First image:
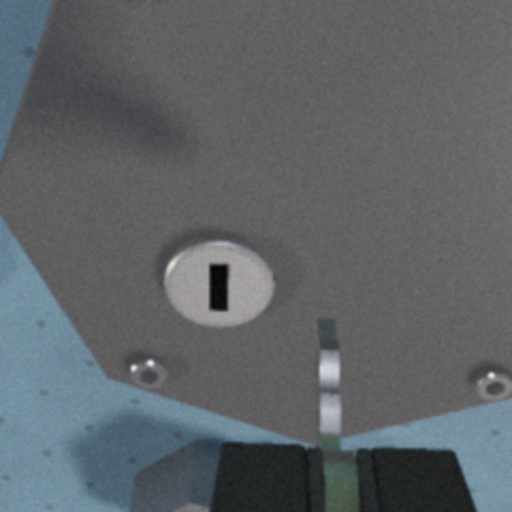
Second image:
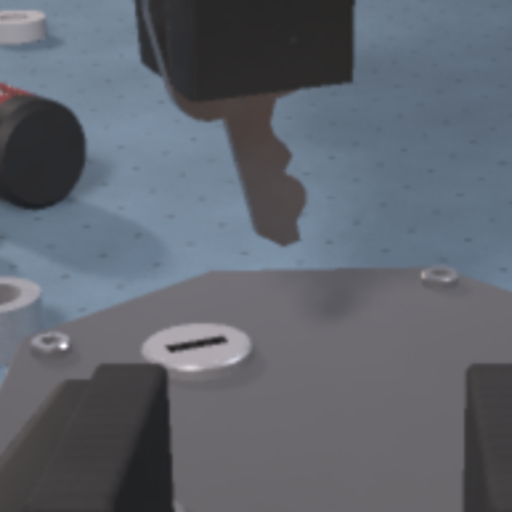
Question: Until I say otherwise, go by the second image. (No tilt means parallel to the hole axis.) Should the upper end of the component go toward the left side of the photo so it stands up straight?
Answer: No
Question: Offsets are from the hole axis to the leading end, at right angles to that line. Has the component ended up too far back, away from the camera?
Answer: No
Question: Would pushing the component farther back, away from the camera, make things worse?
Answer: No
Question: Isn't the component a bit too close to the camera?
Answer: Yes
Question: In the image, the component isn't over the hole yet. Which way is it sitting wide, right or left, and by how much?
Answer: Right, 14.5 mm
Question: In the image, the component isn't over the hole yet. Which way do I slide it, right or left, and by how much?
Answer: Left, 14.5 mm
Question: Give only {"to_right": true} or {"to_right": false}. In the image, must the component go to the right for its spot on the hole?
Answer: {"to_right": false}
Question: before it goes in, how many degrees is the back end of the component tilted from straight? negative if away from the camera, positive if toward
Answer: +3°
